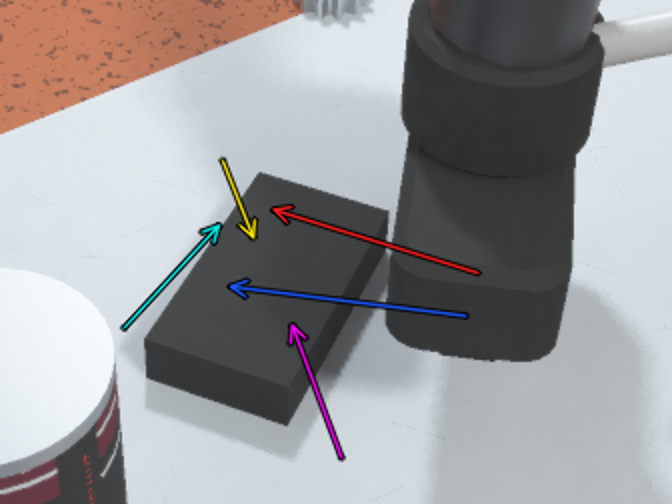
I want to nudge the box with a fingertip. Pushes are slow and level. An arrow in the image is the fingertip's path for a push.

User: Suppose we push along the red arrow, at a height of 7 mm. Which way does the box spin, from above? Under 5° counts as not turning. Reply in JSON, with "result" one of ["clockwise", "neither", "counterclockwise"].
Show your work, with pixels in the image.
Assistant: The push goes from (478, 273) to (274, 210).
In the image, it goes mostly left.
The center of mass is at (272, 291). Projected to the push's height, it's at (272, 297).
The push's line passes above the center of mass.
Pushing left, above the center of mass, turns it counterclockwise.
Answer: {"result": "counterclockwise"}
